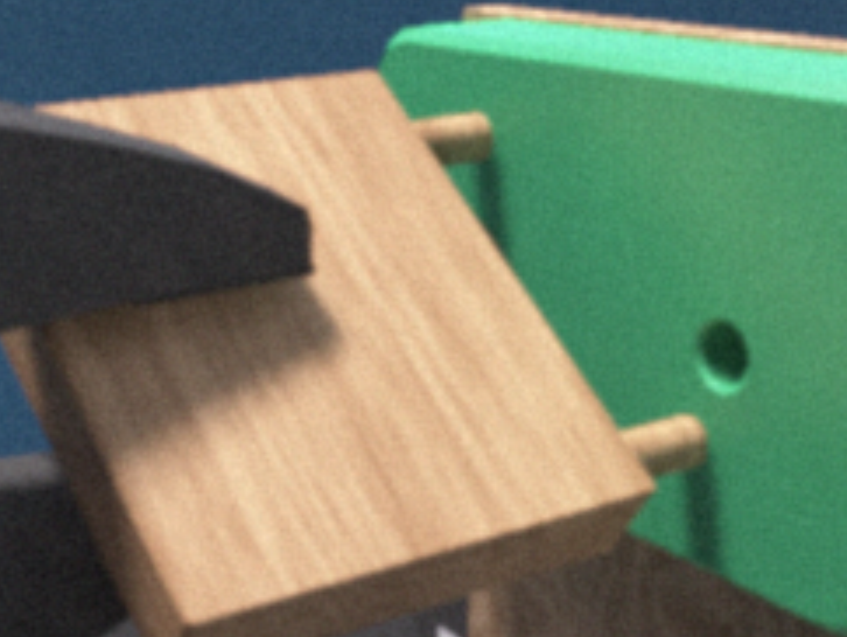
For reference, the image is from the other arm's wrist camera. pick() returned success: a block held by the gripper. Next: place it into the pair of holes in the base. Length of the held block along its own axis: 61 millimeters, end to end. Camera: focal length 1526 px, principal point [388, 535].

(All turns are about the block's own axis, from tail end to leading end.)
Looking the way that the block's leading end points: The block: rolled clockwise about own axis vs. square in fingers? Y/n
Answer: Yes
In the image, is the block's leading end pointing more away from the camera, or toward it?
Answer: Away
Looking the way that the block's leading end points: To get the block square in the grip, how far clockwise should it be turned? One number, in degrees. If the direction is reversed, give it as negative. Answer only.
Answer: -28
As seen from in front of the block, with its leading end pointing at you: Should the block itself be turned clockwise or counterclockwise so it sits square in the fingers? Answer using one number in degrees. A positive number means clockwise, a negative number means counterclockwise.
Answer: +28
